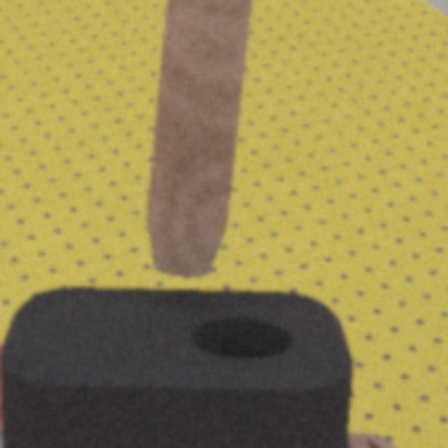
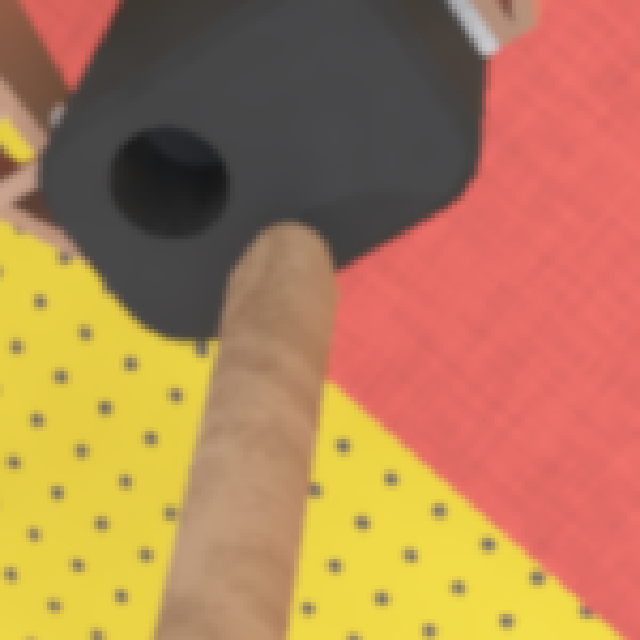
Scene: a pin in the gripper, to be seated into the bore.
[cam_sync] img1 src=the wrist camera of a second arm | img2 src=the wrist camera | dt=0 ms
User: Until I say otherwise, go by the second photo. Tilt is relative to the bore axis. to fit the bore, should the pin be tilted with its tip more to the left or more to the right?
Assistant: right
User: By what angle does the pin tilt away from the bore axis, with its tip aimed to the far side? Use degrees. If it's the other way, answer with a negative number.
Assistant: -8
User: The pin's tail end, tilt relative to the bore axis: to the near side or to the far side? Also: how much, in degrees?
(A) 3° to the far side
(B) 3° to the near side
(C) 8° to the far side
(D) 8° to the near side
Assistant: C
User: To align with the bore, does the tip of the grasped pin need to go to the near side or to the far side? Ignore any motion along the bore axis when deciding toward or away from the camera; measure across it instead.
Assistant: near side
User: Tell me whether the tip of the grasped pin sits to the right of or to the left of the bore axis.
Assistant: right
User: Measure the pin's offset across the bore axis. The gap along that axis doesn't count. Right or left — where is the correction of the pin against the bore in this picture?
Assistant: Left
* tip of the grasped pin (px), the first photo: x=181, y=270
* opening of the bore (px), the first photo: x=241, y=337
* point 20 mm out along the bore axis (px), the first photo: x=250, y=138
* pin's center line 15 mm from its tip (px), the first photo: x=196, y=127
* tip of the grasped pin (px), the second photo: x=291, y=254
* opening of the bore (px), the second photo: x=169, y=183
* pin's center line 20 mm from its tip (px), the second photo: x=262, y=408
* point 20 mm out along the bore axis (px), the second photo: x=126, y=296
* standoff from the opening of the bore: 3.5 mm
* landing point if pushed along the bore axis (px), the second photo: x=295, y=236
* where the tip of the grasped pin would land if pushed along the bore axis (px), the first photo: x=181, y=301
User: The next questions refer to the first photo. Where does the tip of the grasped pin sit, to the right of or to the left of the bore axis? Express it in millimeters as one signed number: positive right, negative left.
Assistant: -6.3
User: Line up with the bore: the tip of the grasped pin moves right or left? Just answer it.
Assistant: right
